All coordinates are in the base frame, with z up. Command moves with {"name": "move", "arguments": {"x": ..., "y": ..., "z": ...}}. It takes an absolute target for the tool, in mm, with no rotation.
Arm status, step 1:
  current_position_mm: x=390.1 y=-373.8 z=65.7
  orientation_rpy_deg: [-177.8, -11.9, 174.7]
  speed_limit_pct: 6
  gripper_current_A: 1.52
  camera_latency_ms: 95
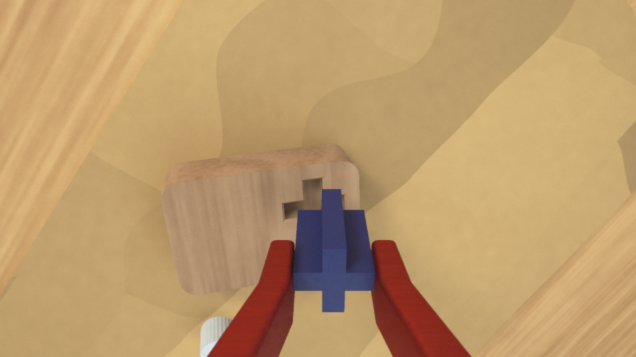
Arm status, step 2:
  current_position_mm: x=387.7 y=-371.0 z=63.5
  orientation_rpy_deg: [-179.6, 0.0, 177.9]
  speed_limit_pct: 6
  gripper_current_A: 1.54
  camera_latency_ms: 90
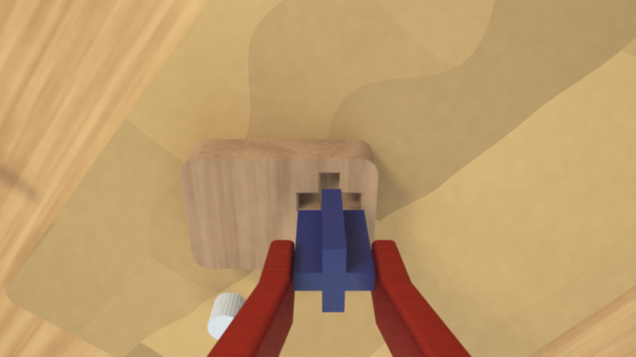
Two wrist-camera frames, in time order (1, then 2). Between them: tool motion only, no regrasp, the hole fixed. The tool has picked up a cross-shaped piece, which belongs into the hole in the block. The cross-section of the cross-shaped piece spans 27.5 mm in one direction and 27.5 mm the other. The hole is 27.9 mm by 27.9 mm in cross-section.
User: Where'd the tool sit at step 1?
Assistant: x=390.1 y=-373.8 z=65.7
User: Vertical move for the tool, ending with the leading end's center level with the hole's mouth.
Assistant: {"name": "move", "arguments": {"x": 387.7, "y": -371.0, "z": 50.7}}
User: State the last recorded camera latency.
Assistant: 90 ms
